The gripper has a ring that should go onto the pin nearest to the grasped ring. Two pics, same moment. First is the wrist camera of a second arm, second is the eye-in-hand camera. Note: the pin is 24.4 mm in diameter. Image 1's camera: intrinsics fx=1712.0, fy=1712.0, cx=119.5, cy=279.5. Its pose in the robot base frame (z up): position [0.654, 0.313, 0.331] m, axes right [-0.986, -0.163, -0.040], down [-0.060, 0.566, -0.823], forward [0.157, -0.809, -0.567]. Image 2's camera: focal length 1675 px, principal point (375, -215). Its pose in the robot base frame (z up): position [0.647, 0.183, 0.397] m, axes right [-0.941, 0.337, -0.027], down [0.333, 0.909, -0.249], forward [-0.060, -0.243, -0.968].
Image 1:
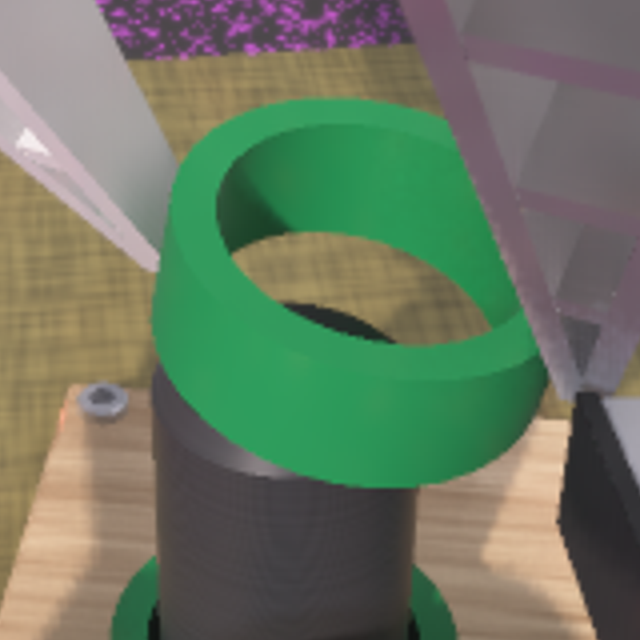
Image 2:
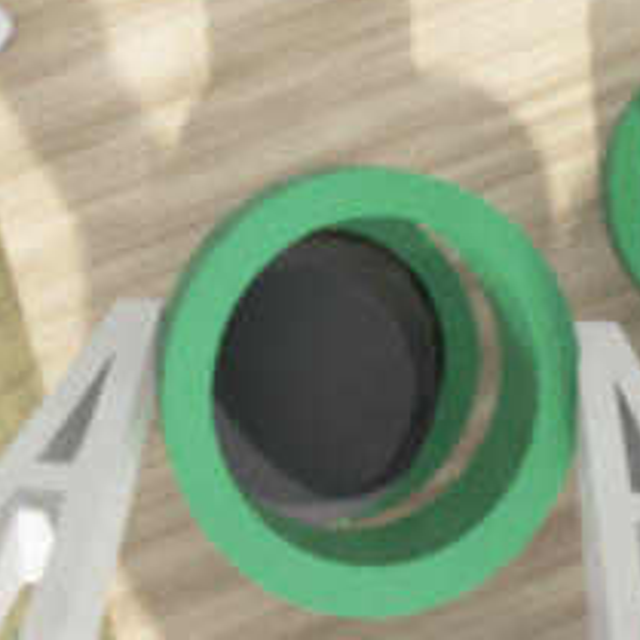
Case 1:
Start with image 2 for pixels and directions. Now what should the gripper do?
Tilt the ring's tail end 11.9 deg to the left and 3.3 deg toward the top of the picture, pivoting on its leading end. Shift the ring 5 mm to the left and 2 mm toward the bottom of the picture. Then slide it straight on.
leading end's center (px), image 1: (347, 336)
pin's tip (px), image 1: (287, 369)
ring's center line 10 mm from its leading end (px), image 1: (371, 251)
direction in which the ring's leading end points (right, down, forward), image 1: [-0.11, 0.72, 0.68]
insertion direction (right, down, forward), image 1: [0.04, 0.82, 0.57]
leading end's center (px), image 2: (351, 364)
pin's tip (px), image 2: (301, 384)
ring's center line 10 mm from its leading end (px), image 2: (371, 382)
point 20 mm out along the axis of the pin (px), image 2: (283, 409)
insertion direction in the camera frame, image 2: [0.03, 0.25, 0.97]
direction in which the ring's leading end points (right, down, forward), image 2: [-0.18, 0.19, 0.97]
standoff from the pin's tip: 4 mm
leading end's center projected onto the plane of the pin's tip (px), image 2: (353, 361)
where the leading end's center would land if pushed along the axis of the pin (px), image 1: (345, 371)

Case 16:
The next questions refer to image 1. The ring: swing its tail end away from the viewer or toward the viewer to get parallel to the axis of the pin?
away

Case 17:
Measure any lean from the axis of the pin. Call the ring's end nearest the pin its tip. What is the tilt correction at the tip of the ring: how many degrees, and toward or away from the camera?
7.7° toward the camera
